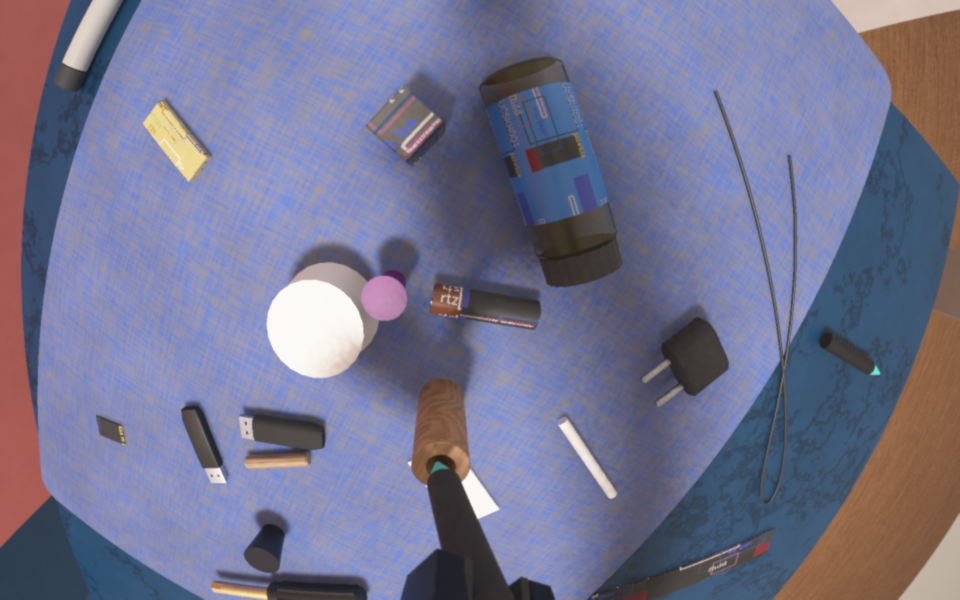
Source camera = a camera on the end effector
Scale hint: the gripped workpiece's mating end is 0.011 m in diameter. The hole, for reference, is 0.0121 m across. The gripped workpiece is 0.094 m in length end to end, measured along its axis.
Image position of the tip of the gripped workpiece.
[437, 464]
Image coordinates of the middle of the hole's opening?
[440, 466]
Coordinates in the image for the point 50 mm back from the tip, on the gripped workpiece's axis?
[456, 522]
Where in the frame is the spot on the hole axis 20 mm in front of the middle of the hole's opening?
[440, 498]
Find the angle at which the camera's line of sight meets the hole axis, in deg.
36°
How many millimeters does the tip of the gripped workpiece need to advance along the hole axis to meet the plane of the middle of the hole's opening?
1.4 mm
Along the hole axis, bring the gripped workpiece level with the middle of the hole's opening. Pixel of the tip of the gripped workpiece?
[437, 462]
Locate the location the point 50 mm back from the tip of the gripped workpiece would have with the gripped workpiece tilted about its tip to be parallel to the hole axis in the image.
[437, 558]
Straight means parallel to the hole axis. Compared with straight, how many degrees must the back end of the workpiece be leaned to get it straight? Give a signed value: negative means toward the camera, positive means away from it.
+16°
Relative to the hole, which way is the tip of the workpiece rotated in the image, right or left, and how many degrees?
Left, 6 degrees
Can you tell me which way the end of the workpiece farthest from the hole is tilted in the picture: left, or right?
Right
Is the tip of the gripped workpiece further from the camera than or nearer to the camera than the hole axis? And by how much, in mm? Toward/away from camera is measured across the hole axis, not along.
nearer, 2.3 mm
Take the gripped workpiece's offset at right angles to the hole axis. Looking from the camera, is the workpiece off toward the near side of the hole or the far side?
Near side
